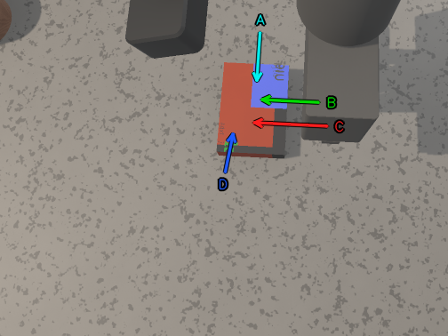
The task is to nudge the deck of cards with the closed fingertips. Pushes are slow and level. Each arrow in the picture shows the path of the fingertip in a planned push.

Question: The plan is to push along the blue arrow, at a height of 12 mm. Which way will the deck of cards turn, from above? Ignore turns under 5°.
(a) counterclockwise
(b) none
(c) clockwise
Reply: c

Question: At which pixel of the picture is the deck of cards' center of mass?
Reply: [254, 110]

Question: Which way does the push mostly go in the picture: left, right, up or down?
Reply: up

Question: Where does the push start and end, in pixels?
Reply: From [225, 172] to [233, 134]
